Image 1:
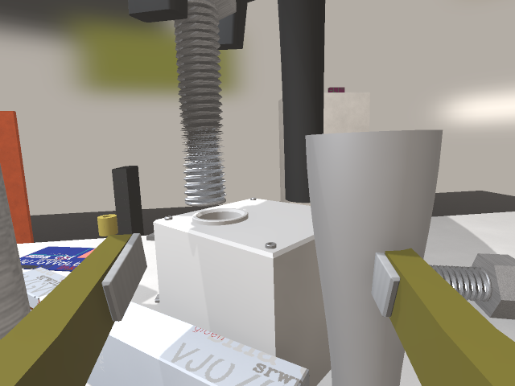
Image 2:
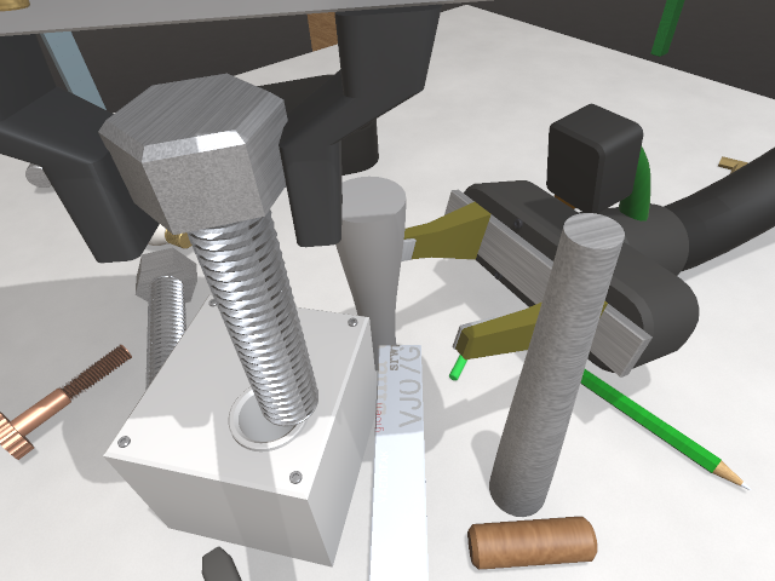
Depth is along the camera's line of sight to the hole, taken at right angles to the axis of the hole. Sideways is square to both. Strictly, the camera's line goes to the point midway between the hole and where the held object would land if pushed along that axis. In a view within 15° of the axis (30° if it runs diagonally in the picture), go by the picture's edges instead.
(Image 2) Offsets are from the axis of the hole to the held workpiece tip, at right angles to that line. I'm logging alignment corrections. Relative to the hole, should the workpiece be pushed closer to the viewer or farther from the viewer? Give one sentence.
It should be pushed farther from the viewer.
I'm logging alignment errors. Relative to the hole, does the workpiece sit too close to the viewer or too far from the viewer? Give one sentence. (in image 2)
It sits too close to the viewer.
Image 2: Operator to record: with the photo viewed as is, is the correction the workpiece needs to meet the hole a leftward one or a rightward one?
Leftward
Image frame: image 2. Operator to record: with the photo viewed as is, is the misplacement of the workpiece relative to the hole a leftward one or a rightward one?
Rightward
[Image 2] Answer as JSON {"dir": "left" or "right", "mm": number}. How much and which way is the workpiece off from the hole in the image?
{"dir": "right", "mm": 8.0}
